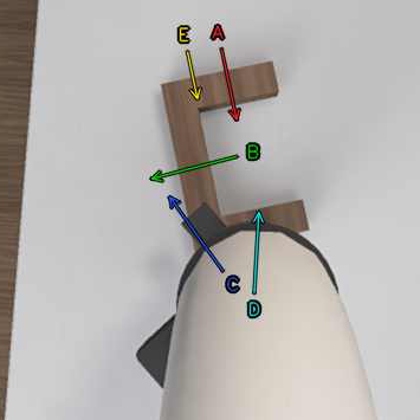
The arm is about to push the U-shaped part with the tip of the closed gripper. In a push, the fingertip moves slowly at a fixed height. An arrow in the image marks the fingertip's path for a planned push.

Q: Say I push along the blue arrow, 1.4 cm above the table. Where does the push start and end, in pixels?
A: From (222, 270) to (170, 197)

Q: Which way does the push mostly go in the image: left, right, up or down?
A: up

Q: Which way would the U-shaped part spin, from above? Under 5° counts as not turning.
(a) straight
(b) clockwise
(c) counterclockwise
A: b
